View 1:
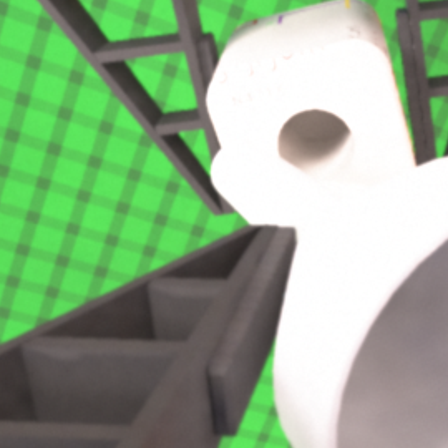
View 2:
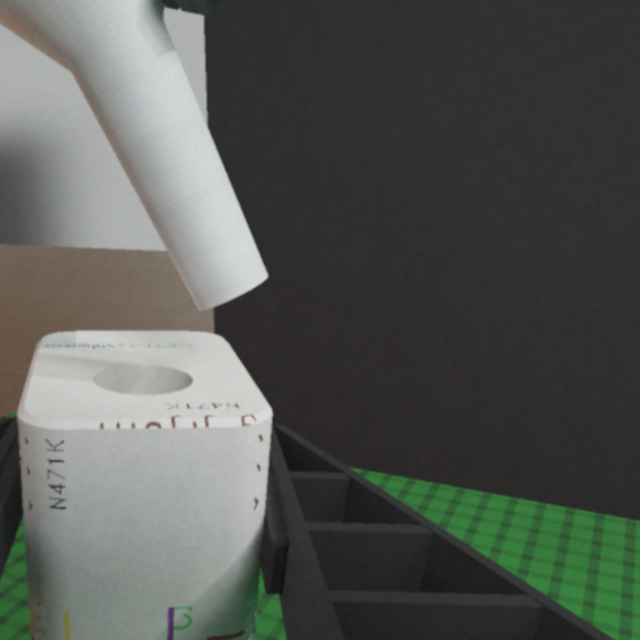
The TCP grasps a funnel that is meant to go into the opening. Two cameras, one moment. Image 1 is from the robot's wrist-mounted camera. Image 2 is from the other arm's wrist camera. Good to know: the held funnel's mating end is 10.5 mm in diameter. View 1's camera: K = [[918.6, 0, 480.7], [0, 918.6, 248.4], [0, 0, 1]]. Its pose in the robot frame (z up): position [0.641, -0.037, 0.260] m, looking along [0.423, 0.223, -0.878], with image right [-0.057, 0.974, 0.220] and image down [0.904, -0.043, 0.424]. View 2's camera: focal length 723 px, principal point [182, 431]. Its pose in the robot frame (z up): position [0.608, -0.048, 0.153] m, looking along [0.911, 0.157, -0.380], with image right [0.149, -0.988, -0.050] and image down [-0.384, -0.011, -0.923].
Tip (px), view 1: [241, 169]
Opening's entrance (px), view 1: [316, 145]
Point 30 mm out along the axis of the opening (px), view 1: [312, 231]
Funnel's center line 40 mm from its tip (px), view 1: [393, 289]
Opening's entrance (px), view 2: [143, 379]
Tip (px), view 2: [233, 292]
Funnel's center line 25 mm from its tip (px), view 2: [127, 68]
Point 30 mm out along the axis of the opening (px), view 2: [145, 100]
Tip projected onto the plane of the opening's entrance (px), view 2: [228, 386]
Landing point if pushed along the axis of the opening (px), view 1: [247, 142]
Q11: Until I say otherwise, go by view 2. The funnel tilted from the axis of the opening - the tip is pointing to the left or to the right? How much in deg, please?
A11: Right, 28°
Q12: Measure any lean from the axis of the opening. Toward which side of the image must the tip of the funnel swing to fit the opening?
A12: Left
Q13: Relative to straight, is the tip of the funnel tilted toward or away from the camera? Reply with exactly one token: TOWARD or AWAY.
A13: TOWARD
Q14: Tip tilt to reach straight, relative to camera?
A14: 4° away from the camera.
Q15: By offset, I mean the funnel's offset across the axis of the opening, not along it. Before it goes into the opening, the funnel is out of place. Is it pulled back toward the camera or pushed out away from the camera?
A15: Pulled back
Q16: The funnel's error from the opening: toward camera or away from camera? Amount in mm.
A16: Toward camera, 1.8 mm.
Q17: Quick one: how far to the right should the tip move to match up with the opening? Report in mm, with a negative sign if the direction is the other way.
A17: -10.0
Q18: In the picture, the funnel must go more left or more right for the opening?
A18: More left
